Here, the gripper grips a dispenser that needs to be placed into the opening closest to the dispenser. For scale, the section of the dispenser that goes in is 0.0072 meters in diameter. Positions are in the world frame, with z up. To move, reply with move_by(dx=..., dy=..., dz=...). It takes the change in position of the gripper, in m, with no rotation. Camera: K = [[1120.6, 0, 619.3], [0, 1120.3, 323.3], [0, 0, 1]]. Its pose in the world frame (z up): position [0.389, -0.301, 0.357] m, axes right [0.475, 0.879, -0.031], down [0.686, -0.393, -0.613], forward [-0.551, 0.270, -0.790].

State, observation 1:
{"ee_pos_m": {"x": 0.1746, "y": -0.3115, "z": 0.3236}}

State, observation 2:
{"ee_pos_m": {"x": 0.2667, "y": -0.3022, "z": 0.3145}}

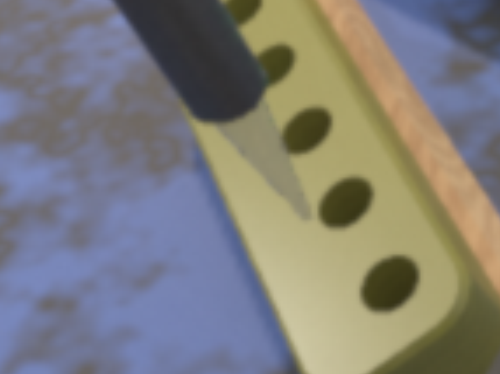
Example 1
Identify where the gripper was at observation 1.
{"x": 0.1746, "y": -0.3115, "z": 0.3236}
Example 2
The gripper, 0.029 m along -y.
move_by(dx=0.0000, dy=-0.0290, dz=0.0000)
